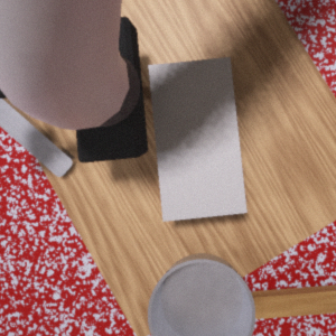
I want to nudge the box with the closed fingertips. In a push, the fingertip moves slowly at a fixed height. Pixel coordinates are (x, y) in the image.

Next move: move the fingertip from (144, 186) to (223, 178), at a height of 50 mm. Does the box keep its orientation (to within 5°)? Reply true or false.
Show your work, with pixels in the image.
In the image, it goes mostly right.
The center of mass is at (197, 136).
The push's line passes below the center of mass.
Pushing right, below the center of mass, turns it counterclockwise.
Answer: false
